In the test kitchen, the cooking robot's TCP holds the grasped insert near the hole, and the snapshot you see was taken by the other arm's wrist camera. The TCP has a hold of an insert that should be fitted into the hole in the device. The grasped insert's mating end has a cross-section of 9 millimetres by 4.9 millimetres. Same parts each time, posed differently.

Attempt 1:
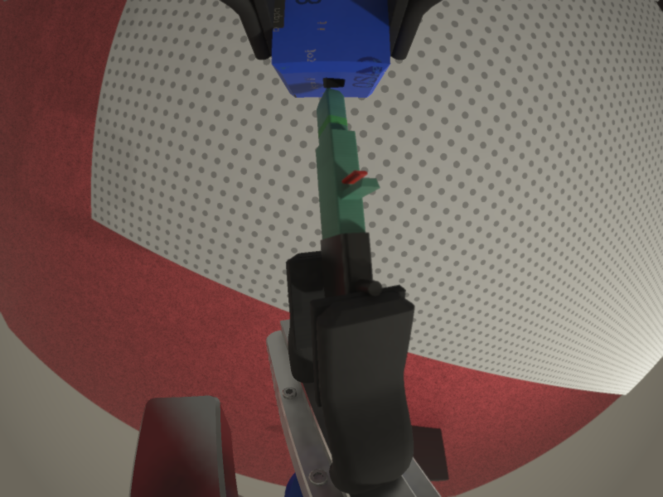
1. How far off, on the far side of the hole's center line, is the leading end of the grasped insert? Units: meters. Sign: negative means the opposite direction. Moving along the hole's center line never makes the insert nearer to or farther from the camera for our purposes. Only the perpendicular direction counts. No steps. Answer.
0.0018
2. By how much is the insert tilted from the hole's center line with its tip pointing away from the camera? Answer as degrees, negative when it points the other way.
20
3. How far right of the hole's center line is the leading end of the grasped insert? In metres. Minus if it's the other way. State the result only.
-0.0010

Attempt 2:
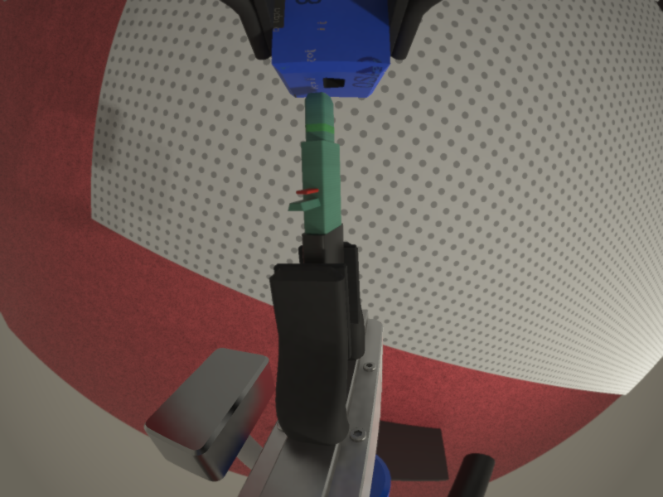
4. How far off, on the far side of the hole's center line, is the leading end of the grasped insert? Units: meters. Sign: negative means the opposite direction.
0.0041
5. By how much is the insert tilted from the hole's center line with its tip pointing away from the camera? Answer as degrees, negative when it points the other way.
2
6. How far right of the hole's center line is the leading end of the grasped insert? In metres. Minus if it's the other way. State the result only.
-0.0034

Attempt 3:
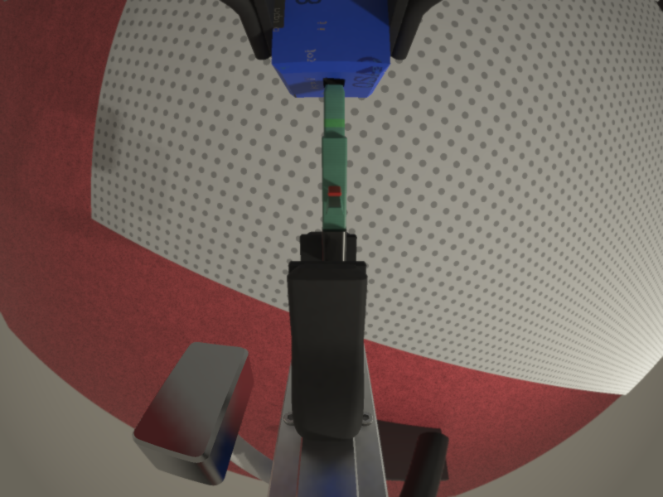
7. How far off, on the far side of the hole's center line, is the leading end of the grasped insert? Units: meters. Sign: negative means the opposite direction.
0.0000
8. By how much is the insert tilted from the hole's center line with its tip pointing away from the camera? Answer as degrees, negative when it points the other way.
-8
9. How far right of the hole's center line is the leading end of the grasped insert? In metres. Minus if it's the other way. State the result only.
0.0000

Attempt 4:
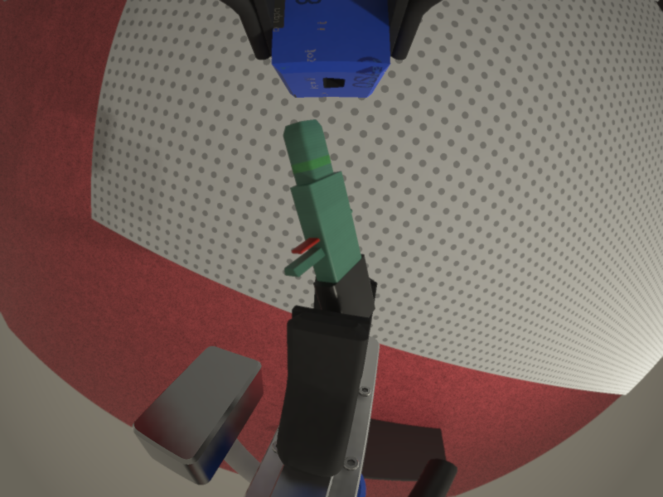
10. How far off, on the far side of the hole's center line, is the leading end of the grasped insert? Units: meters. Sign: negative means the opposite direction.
-0.0079
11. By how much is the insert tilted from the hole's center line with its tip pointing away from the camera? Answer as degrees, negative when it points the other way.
-4
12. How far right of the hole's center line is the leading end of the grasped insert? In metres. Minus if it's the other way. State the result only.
-0.0071

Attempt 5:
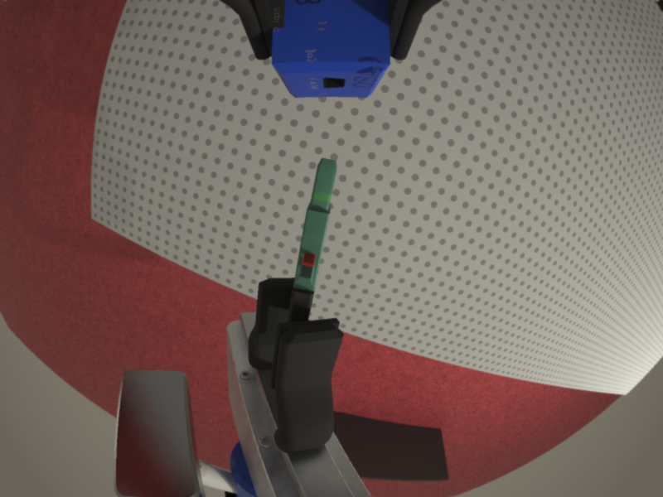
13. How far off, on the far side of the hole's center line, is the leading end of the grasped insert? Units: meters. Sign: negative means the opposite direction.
0.0047
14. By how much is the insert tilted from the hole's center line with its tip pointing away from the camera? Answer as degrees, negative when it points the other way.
-3
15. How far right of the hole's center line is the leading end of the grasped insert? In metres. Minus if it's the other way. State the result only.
-0.0012

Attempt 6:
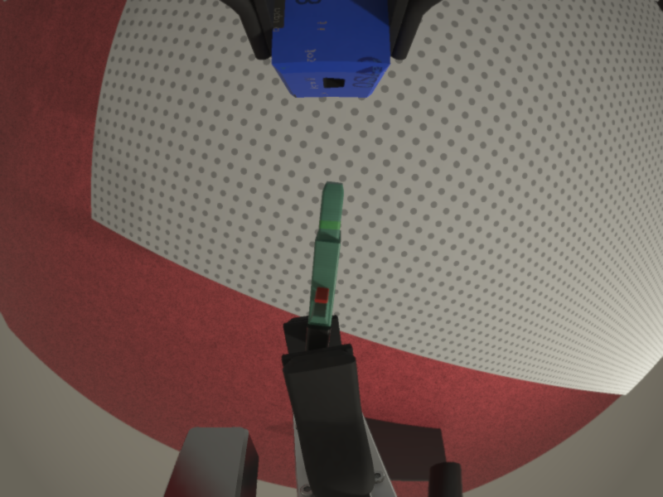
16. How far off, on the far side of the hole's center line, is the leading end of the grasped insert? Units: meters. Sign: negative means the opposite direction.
-0.0025
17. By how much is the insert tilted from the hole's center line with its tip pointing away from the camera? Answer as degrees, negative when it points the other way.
0
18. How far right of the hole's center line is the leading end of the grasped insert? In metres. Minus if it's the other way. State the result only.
0.0001

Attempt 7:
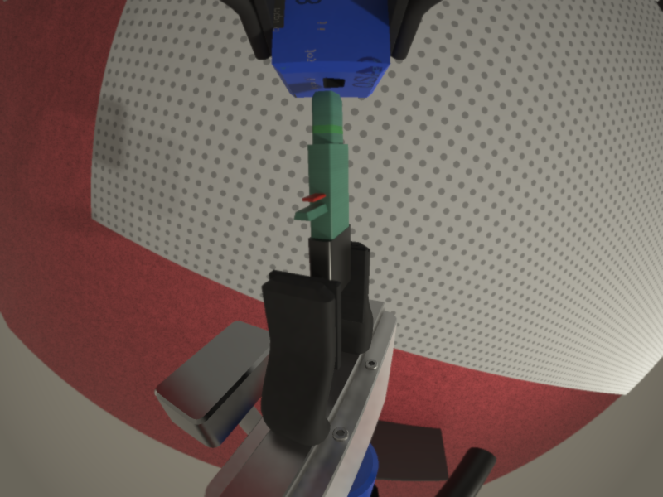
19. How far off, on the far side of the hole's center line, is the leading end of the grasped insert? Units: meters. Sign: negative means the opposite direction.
-0.0002
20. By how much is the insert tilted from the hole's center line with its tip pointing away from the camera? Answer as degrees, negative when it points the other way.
-3
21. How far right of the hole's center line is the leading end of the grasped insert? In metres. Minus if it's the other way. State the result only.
-0.0014

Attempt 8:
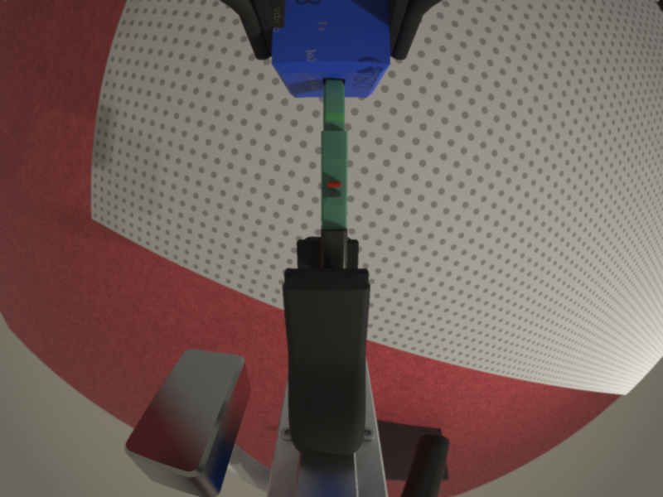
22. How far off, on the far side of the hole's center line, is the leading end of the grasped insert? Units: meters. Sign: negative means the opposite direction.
0.0000
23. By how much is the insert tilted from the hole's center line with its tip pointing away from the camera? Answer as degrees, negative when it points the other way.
0
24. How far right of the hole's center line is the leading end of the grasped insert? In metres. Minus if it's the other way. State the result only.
0.0000
